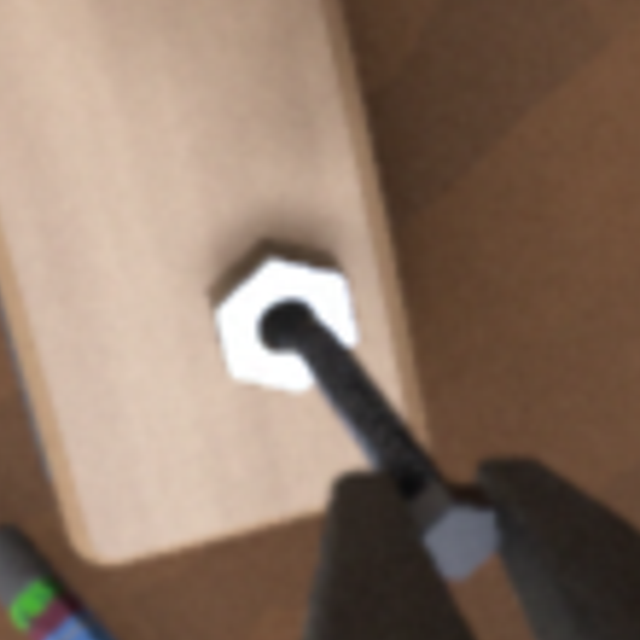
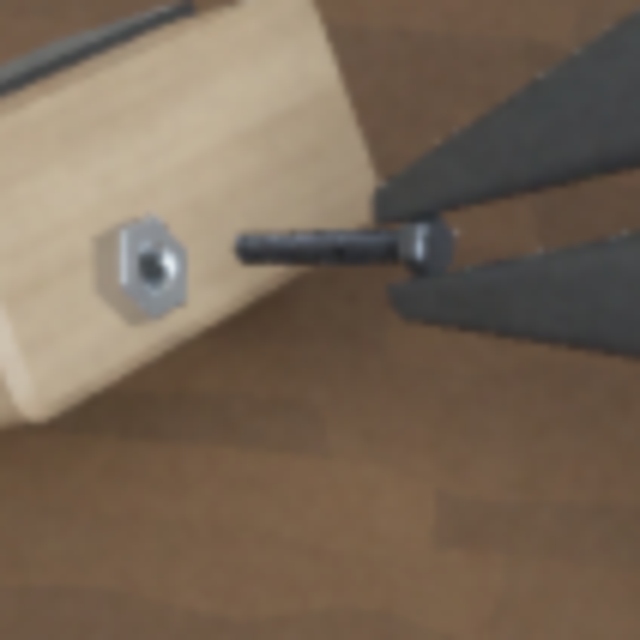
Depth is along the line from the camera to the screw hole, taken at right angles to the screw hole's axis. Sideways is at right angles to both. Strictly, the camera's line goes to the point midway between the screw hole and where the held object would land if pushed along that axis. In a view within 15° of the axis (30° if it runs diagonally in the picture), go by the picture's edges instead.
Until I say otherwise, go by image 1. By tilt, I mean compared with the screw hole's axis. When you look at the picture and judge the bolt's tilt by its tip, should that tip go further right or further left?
The tip should go further right.
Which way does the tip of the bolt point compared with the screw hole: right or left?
Left
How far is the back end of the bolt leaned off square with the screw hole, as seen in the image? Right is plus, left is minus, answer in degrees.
7°
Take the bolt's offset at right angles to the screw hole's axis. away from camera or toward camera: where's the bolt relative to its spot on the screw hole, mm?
toward camera, 3.7 mm
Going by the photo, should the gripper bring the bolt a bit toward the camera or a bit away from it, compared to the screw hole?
A bit away from the camera, 3.7 mm.
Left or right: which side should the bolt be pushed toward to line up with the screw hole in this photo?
left
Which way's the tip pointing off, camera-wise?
Toward the camera.
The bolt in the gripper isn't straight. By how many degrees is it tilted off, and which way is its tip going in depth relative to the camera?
6°, tip toward the camera
